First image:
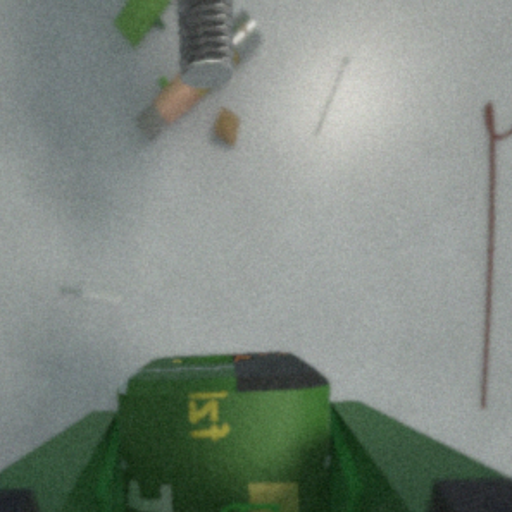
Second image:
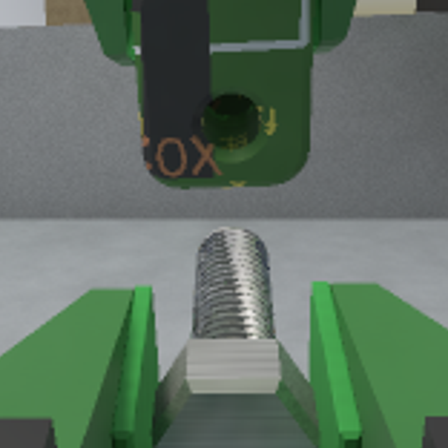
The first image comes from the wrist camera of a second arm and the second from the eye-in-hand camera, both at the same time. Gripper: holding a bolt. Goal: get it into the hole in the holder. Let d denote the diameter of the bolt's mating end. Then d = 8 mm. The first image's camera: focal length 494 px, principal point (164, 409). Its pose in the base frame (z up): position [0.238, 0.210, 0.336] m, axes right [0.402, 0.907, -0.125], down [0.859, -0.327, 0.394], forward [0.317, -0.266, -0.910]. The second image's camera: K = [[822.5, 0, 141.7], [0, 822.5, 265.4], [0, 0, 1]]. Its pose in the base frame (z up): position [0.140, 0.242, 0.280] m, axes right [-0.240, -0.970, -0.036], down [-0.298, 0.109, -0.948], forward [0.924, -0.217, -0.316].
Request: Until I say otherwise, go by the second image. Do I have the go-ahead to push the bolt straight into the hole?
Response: Yes. It's lined up and straight, so slide it straight in.

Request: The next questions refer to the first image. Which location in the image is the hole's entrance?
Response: (214, 359)

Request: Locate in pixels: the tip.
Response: (207, 77)

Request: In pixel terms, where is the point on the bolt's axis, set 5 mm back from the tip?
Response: (205, 37)

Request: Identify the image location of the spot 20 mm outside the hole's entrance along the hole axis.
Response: (209, 227)

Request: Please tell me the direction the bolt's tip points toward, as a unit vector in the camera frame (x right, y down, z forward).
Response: [0.05, 0.98, 0.19]

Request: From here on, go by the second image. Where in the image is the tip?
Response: (231, 255)

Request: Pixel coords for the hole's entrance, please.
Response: (231, 125)

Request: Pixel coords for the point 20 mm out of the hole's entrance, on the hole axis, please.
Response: (233, 179)

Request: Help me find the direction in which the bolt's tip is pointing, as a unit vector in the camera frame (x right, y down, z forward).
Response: [0.09, -0.51, 0.86]

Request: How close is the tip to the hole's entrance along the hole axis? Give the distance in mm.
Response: 40 mm

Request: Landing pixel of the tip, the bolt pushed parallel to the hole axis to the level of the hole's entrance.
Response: (228, 125)

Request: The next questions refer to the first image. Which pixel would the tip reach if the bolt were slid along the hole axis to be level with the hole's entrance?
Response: (217, 359)
